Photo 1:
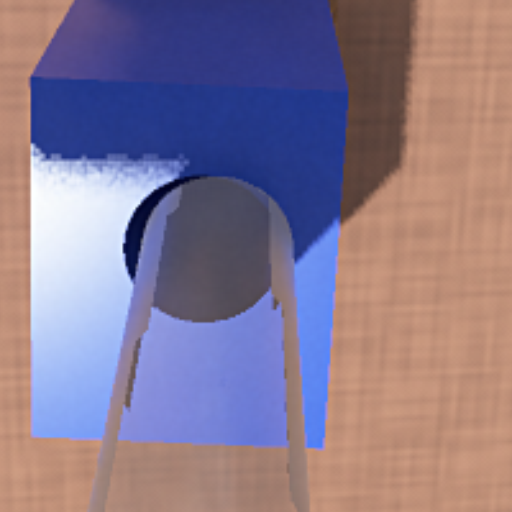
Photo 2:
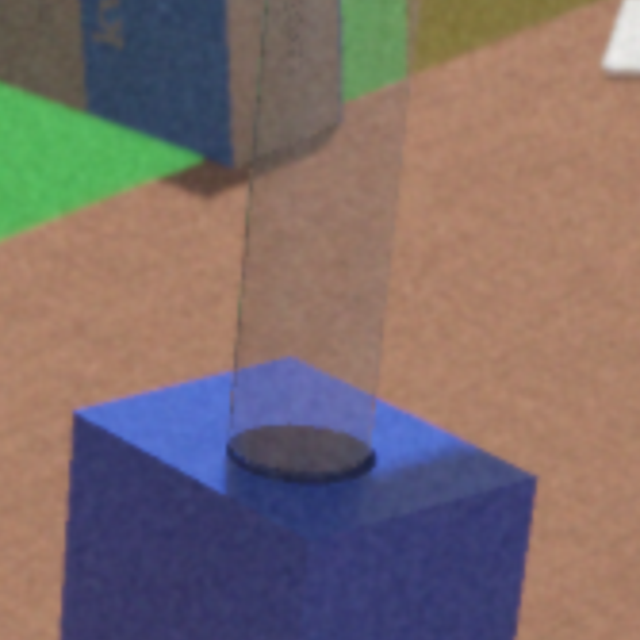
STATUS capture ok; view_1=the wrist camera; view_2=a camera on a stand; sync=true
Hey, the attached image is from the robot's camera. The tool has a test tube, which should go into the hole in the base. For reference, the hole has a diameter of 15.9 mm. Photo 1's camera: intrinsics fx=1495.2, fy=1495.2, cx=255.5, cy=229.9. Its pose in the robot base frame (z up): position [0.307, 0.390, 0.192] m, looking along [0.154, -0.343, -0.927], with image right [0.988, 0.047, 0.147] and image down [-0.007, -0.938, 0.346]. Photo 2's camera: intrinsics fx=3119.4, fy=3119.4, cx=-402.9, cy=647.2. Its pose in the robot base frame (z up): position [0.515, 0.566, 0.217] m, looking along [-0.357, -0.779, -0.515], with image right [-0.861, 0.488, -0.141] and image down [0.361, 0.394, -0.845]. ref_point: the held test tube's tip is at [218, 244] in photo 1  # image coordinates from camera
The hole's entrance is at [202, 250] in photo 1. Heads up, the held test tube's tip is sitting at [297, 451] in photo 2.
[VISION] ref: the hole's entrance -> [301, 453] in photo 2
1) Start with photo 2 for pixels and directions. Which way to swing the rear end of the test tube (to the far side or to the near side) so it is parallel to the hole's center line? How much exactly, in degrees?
0°

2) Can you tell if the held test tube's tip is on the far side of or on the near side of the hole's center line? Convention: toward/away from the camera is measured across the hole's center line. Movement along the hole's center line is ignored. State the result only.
Near side

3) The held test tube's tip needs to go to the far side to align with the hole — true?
Yes
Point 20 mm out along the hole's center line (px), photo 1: [194, 331]
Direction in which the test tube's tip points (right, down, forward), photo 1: [0.00, -0.34, 0.94]
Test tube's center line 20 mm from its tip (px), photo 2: [315, 272]
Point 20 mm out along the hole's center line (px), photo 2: [318, 276]
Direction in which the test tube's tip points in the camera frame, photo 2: [0.01, 0.89, 0.46]
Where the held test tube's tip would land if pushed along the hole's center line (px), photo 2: [296, 460]
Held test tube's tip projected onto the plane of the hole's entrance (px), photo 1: [218, 240]
